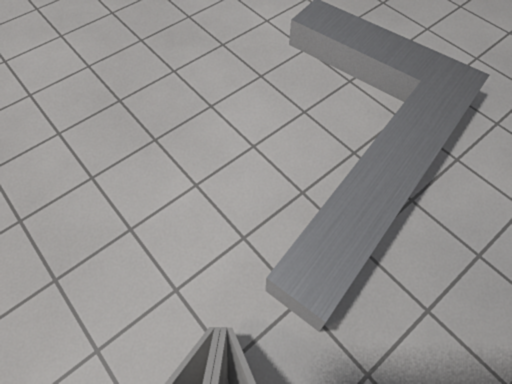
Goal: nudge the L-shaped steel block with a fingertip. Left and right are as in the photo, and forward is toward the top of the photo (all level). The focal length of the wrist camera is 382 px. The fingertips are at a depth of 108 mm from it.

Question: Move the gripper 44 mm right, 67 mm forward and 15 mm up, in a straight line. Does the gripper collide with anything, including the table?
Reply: Yes
